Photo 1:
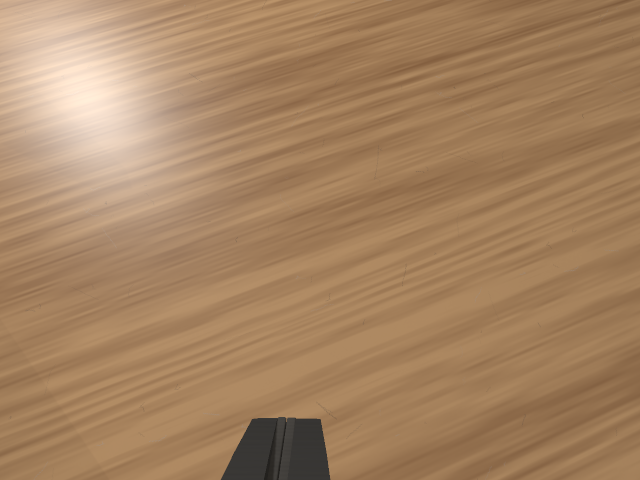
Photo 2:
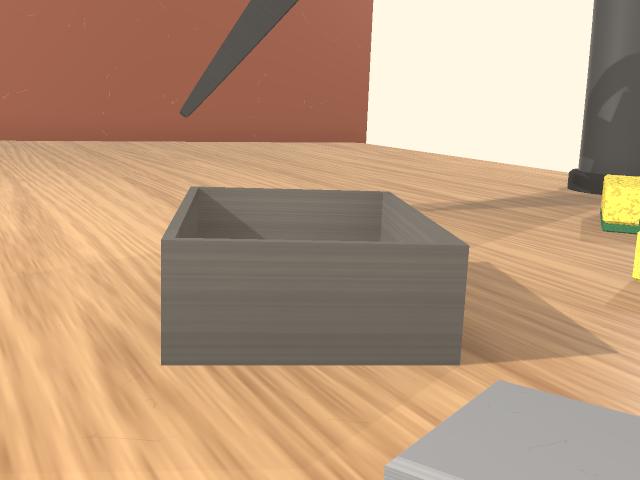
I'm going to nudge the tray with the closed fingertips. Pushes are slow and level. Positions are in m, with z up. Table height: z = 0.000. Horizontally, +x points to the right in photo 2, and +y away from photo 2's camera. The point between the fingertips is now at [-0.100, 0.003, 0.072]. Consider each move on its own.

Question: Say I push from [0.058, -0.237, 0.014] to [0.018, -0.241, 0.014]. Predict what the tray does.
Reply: It slides, and turns clockwise by about 10° (seen from above).

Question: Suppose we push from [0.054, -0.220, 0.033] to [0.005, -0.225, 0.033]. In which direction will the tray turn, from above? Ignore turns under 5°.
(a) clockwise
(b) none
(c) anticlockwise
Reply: a

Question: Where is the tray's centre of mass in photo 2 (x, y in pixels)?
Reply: [299, 273]

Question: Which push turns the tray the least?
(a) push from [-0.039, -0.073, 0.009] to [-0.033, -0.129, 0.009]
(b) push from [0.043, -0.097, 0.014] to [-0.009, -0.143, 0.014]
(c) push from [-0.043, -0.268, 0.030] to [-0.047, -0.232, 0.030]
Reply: (a)

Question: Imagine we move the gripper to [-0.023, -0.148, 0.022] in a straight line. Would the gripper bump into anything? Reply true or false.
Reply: true

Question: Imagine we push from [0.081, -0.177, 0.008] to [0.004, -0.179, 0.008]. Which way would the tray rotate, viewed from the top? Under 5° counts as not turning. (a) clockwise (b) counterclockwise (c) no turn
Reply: c

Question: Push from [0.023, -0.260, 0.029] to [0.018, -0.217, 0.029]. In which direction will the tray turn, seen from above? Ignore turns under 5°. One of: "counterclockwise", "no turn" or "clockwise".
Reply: counterclockwise

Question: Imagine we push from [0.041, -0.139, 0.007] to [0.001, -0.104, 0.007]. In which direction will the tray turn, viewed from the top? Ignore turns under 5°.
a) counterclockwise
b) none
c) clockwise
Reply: a

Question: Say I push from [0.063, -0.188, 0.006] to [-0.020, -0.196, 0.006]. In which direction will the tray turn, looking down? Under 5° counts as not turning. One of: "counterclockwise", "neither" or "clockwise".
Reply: clockwise

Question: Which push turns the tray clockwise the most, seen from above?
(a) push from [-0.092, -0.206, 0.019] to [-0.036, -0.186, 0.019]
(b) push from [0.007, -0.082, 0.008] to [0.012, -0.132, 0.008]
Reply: (b)
